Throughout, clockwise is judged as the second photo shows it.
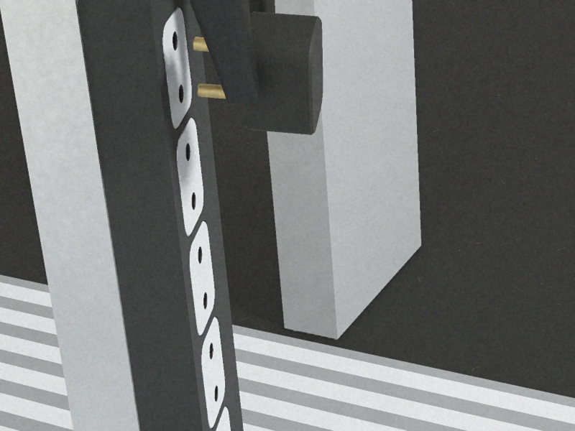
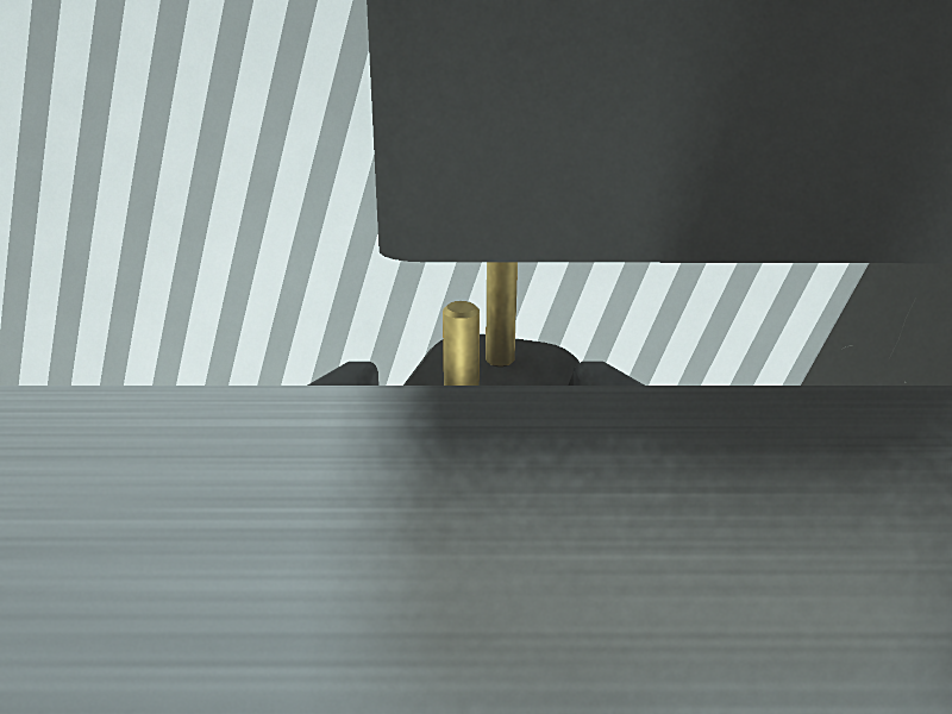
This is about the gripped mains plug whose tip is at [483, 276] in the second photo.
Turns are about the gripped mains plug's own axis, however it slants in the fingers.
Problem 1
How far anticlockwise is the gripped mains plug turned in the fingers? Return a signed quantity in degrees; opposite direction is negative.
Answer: -17
